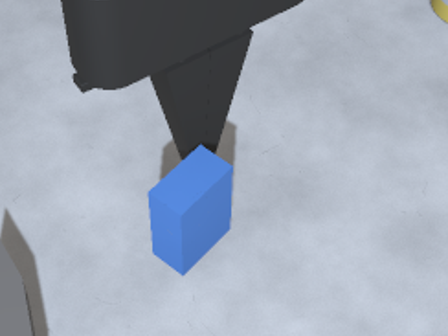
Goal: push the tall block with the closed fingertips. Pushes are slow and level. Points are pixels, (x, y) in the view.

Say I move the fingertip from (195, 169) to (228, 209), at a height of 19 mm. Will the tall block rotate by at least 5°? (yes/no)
yes
